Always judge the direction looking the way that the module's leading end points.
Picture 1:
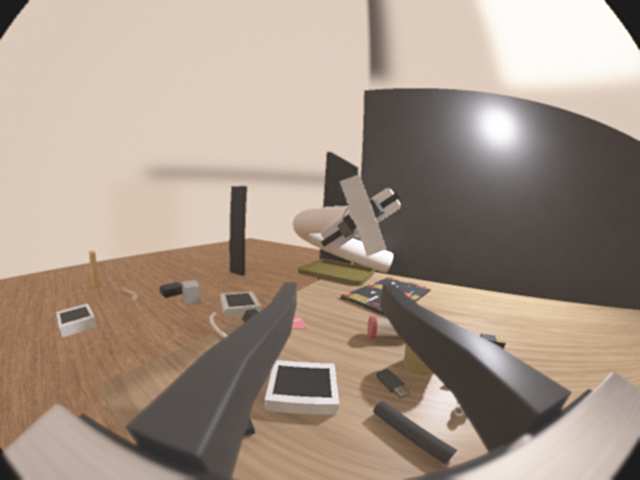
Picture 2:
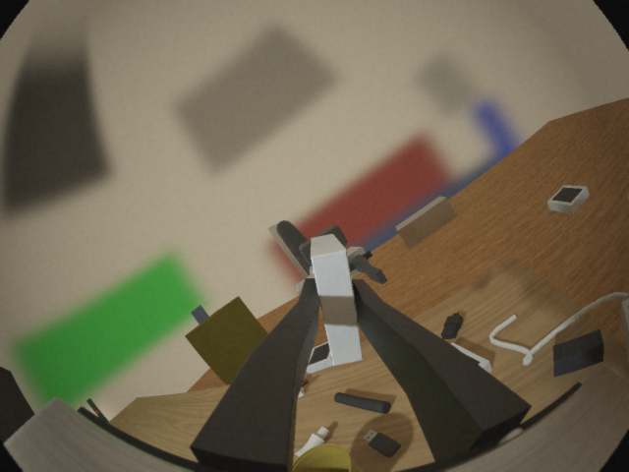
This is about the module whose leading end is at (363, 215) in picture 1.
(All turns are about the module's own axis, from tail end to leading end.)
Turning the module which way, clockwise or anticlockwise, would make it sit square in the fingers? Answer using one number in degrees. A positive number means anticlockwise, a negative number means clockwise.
-13
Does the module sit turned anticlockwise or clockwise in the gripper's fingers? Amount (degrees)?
Anticlockwise, 13°
